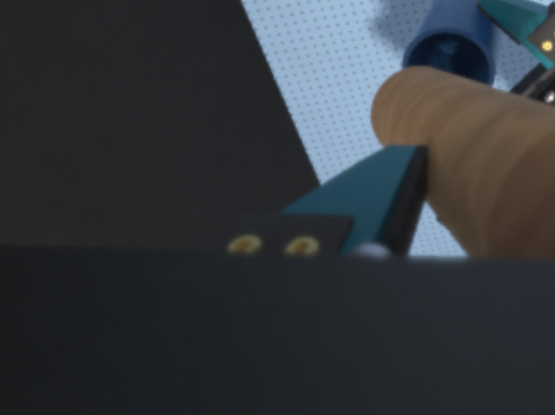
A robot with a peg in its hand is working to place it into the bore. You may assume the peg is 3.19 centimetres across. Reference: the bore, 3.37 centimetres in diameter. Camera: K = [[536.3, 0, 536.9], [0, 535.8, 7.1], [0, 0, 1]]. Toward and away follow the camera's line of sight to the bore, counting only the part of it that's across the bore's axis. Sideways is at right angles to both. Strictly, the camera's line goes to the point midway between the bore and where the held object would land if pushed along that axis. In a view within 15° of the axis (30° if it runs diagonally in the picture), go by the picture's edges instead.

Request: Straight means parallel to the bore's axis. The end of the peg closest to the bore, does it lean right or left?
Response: It leans left.

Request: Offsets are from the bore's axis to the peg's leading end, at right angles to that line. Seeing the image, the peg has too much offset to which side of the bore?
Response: The left

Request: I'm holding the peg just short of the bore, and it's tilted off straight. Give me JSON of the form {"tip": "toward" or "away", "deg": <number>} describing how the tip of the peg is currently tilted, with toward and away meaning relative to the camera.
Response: {"tip": "away", "deg": 29}

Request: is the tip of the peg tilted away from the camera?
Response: yes

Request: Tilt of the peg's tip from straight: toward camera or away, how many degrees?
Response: Away, 29°
